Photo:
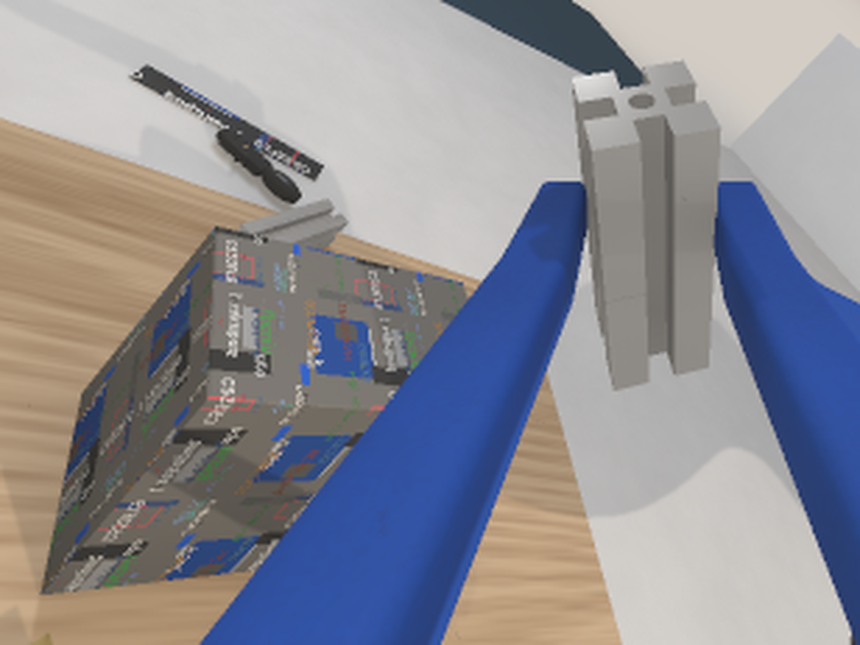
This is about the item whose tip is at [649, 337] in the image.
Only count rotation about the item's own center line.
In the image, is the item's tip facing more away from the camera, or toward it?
away
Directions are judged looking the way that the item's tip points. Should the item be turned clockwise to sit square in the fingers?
yes
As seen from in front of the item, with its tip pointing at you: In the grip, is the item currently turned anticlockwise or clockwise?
clockwise
